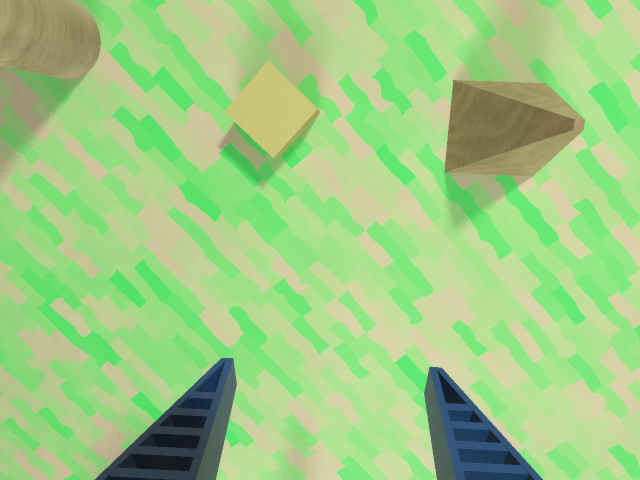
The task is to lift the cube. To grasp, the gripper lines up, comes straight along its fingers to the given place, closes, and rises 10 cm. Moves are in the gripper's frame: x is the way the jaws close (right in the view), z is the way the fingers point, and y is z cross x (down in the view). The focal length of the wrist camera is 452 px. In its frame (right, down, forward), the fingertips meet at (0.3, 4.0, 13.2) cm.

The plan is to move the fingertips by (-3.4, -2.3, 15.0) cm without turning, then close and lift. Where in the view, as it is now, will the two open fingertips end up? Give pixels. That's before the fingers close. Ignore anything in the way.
(225, 125) and (327, 127)

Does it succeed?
No

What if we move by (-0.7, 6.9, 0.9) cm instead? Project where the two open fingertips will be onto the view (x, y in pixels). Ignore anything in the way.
(238, 472) and (380, 479)

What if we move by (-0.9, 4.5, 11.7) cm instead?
(268, 262) and (367, 265)

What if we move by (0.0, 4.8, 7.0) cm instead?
(273, 325) and (390, 329)

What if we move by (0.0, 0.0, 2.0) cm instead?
(247, 323) and (417, 330)

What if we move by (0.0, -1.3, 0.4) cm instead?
(234, 328) and (430, 336)

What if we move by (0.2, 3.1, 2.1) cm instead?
(261, 384) and (412, 391)

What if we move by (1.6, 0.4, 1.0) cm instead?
(294, 355) and (472, 363)
